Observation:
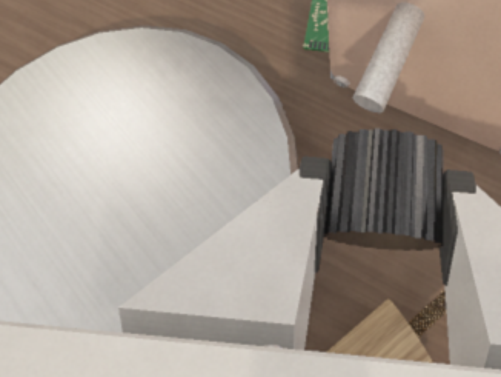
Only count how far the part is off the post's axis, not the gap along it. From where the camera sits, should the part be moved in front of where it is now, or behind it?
in front
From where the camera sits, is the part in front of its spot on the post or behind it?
behind
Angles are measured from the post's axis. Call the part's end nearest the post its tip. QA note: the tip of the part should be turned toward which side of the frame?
Right
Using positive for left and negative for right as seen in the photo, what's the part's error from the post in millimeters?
-9 mm
